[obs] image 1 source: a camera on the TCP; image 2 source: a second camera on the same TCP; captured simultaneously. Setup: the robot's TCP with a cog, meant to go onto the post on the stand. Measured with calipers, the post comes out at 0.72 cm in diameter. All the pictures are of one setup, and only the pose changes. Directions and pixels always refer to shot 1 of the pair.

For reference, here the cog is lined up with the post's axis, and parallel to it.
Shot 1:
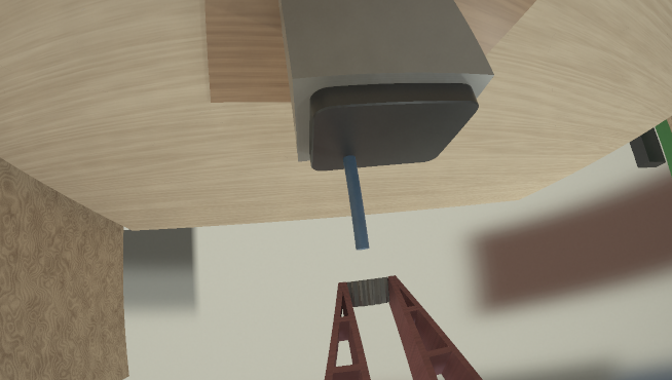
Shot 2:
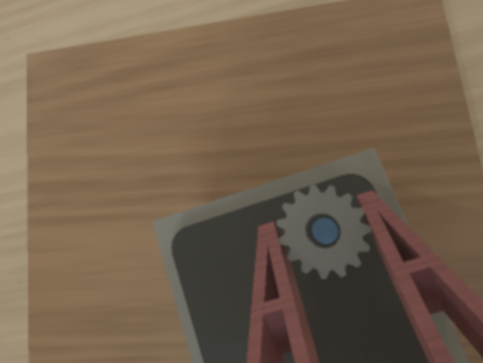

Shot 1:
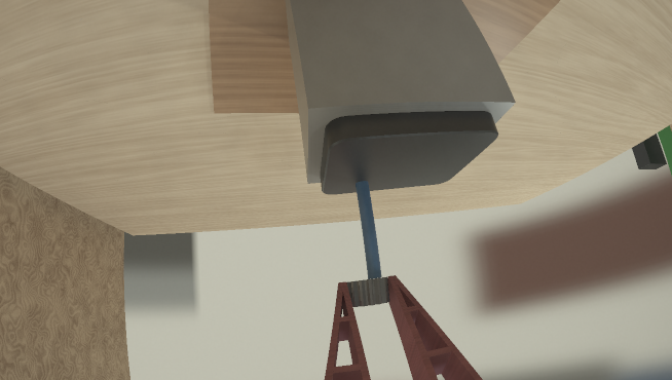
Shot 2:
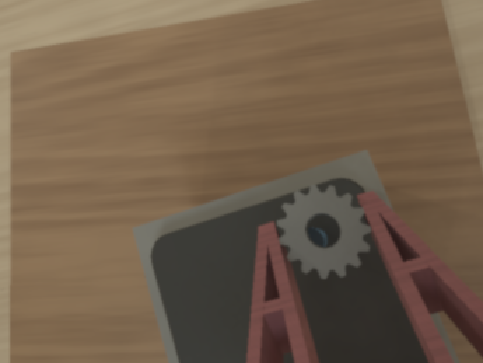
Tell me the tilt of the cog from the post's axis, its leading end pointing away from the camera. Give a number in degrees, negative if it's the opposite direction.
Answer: 0.0

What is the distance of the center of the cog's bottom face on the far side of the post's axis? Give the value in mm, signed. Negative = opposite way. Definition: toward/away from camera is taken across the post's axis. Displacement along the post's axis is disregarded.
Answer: 0.7

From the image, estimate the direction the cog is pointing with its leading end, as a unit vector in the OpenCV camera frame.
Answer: [-0.08, -0.96, 0.28]

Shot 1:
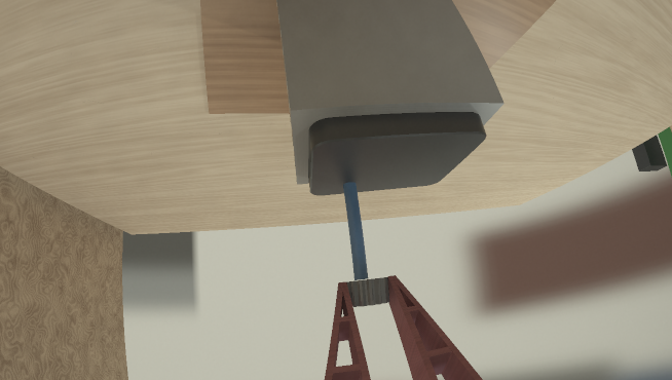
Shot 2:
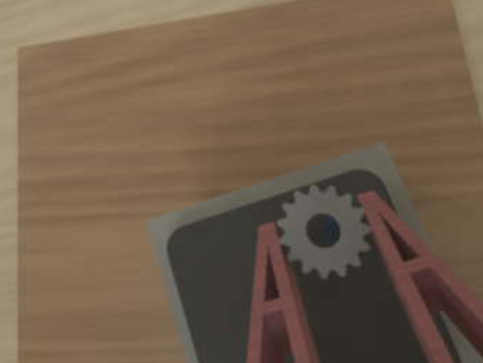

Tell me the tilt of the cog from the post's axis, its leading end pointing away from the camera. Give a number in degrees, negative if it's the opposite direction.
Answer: 0.0

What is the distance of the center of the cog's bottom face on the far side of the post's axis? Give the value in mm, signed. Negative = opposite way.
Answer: 1.2

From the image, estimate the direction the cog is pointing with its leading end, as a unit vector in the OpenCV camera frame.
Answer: [-0.06, -0.96, 0.28]

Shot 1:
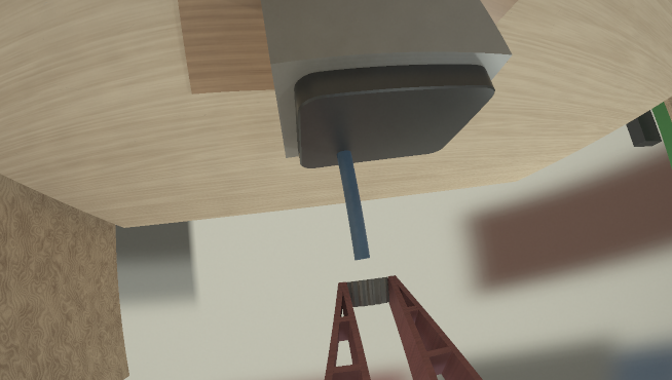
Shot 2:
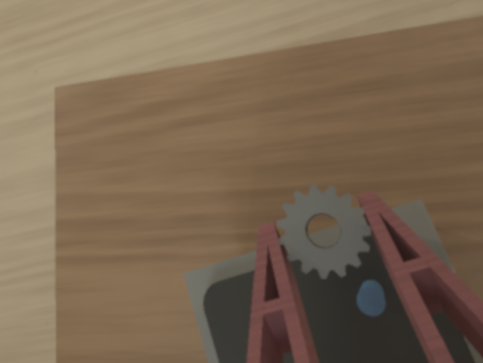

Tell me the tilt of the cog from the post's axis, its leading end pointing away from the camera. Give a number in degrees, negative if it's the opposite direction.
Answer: 3.1

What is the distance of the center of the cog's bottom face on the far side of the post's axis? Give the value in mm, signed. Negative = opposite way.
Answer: 20.4

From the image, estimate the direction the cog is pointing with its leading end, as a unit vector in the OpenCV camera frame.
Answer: [-0.08, -0.96, 0.28]
